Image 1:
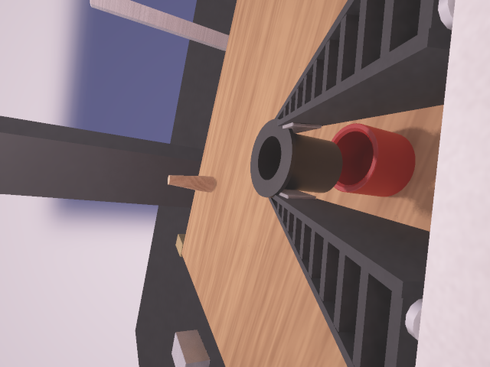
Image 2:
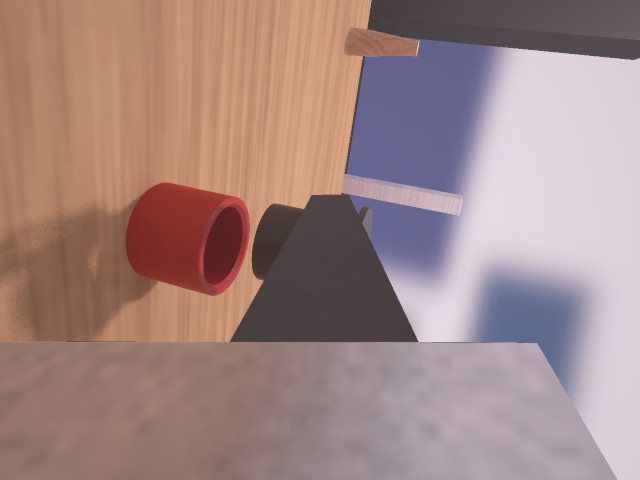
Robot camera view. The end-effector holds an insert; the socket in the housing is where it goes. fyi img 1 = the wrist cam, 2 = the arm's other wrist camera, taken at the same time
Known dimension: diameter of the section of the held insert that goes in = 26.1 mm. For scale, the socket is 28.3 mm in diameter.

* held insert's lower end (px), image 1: (323, 166)
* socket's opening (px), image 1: (348, 157)
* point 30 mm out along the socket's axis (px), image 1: (302, 148)
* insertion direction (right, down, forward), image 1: [0.89, 0.11, 0.45]
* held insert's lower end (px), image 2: (269, 241)
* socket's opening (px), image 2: (227, 246)
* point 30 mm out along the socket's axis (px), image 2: (307, 266)
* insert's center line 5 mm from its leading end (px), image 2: (282, 244)
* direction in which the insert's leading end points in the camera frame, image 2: [-0.95, -0.21, 0.23]
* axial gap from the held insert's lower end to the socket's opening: 16 mm
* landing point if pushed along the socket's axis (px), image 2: (225, 231)
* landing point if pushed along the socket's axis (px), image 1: (347, 170)
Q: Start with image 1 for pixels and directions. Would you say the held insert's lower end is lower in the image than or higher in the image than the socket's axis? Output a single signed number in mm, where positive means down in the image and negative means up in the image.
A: 7
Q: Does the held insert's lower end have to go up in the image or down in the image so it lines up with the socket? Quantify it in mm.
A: 7 mm up
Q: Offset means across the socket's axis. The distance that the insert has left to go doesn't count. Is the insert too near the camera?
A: Yes
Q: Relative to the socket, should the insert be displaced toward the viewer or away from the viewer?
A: Away from the viewer
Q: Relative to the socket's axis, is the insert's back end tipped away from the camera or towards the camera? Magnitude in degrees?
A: 0°
